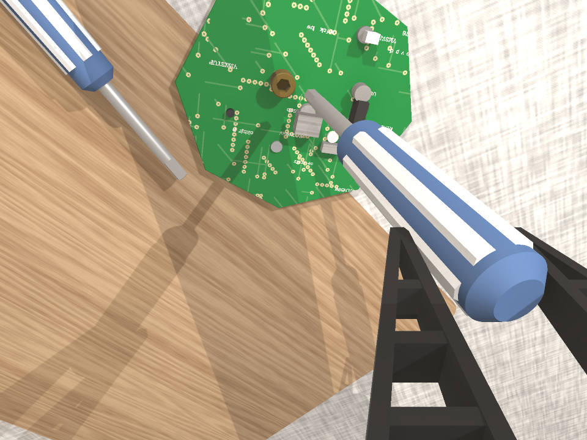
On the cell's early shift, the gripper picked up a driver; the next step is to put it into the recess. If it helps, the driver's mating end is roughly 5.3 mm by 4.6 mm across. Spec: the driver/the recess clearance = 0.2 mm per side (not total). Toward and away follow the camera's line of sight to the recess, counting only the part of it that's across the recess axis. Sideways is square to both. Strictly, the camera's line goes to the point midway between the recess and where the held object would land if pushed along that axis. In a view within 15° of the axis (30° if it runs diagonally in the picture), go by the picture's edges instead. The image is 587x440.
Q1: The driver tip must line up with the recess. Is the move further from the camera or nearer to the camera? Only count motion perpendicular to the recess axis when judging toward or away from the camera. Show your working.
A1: Tip at (310, 95), recess at (283, 85)
Gap along the axis ≈ 12.0 mm
Pushed straight in, it lands at (305, 87)
Its miss has a component of 12.5 px further from the camera
Scale that way ≈ 2.5 px/mm
Offset = 12.5 / 2.5 = 5.0 mm
Final answer: nearer
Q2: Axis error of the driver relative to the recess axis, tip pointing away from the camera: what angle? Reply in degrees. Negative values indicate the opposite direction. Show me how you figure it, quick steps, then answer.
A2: Tip at (310, 95)
50 mm back along its center line: (361, 145)
If it were straight, that would be at (338, 141)
The difference has a component of 14.7 px further from the camera
At about 3.26 px/mm, that's 14.7 / 3.26 = 4.5 mm
Its tail end leans asin(4.5 / 50) = 5° that way, so its tip points nearer to the camera
Final answer: -5
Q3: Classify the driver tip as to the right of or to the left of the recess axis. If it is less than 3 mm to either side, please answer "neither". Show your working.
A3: Tip at (310, 95), recess at (283, 85)
Gap along the axis ≈ 12.0 mm
Pushed straight in, it lands at (305, 87)
Its miss has a component of 19.0 px to the right
Scale that way ≈ 2.52 px/mm
Offset = 19.0 / 2.52 = 7.5 mm
Final answer: right
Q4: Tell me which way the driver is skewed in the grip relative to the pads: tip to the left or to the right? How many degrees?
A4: 15 degrees left
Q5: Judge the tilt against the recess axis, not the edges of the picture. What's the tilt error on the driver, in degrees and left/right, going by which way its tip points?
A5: 6° left
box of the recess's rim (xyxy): [276, 78, 290, 92]
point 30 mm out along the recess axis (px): (292, 106)
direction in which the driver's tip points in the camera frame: [-0.26, -0.53, 0.81]
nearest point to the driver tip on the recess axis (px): (286, 93)
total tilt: 8 degrees
